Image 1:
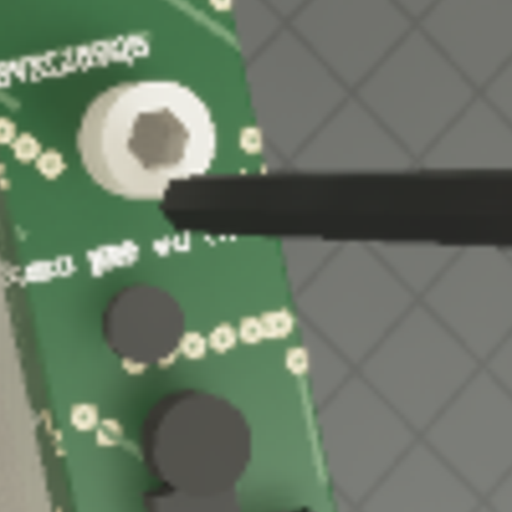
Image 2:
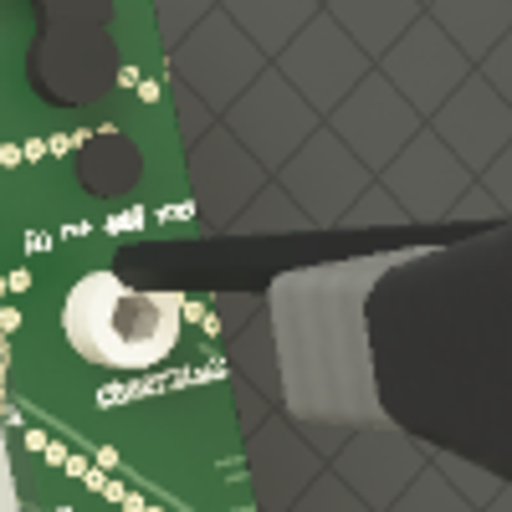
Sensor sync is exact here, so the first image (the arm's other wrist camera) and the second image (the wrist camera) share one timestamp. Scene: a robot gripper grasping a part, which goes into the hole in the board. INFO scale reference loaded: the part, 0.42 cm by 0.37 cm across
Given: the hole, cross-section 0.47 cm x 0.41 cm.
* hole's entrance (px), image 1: (158, 139)
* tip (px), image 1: (186, 203)
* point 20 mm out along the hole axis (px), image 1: (253, 138)
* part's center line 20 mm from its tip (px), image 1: (317, 205)
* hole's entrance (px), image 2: (135, 318)
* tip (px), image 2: (133, 265)
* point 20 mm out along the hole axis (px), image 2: (237, 320)
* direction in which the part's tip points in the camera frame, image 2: [-0.19, -0.01, 0.98]
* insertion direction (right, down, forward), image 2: [-0.28, 0.00, 0.96]
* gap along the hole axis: 0.25 cm
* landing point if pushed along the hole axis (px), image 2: (121, 266)
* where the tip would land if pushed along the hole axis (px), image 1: (175, 202)
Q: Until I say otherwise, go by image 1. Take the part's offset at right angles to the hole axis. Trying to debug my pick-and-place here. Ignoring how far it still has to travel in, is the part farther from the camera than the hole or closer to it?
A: Farther
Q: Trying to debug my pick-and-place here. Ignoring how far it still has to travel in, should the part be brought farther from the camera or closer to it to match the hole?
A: Closer
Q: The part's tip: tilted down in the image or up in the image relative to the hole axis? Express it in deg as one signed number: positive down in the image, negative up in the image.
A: 1
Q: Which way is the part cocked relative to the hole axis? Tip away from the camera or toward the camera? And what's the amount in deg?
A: toward, 6°
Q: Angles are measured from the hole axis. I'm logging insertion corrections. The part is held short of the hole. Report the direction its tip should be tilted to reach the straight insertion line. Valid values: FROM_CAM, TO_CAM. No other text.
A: FROM_CAM
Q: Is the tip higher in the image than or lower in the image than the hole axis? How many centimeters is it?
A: lower, 0.42 cm
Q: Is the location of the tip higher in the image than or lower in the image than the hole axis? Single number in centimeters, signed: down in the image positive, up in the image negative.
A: 0.42
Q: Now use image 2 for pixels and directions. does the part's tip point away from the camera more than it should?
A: yes
